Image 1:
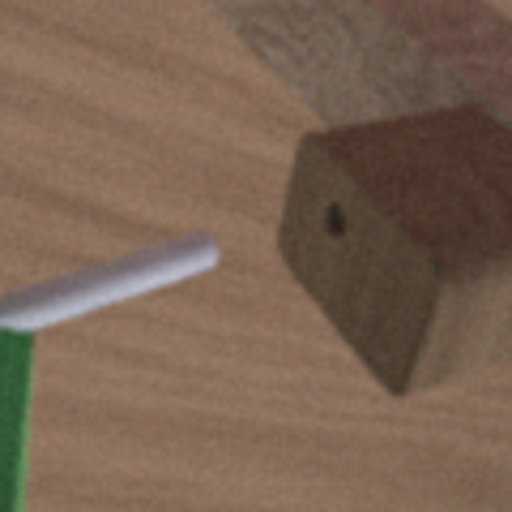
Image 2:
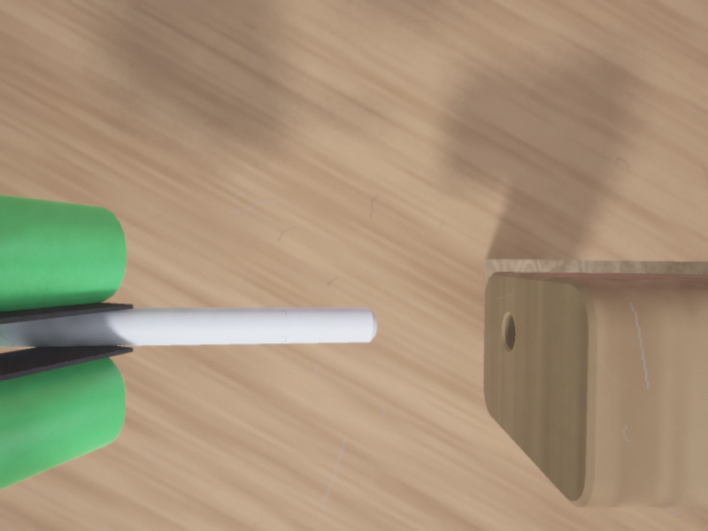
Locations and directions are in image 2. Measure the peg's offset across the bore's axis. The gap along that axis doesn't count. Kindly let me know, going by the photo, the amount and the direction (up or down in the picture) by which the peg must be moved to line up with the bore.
Down, 0.9 mm
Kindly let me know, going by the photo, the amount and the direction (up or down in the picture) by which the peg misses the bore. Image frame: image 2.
Up, 0.9 mm
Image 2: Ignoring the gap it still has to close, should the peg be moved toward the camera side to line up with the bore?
No
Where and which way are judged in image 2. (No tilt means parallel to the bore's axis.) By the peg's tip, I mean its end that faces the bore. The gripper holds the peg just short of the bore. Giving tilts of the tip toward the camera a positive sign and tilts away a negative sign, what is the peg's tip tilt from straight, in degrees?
-11.0°
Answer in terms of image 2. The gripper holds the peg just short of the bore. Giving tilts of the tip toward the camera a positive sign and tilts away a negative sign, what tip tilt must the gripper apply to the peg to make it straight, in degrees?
+11.0°
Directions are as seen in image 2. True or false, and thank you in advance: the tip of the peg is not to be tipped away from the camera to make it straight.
True
